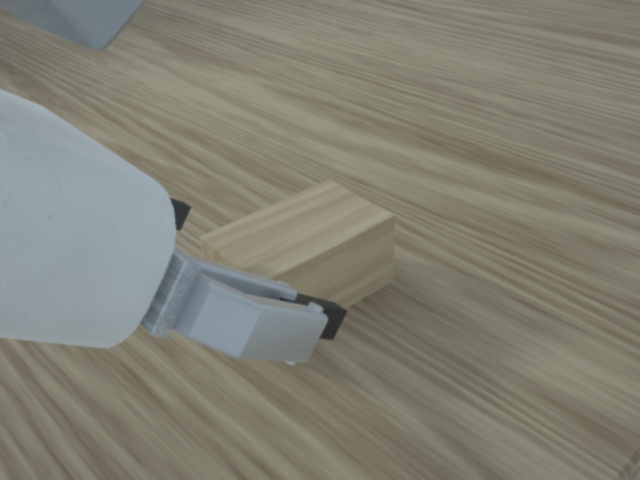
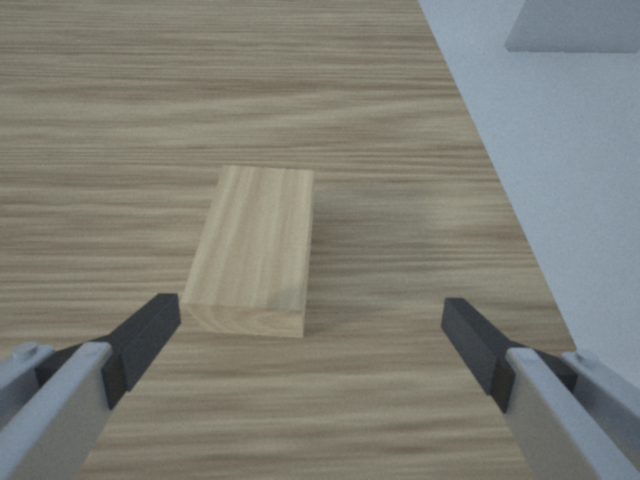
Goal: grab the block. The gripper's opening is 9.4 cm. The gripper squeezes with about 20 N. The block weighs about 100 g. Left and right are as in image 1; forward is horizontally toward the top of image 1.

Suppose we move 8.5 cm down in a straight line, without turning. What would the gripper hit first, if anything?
The table
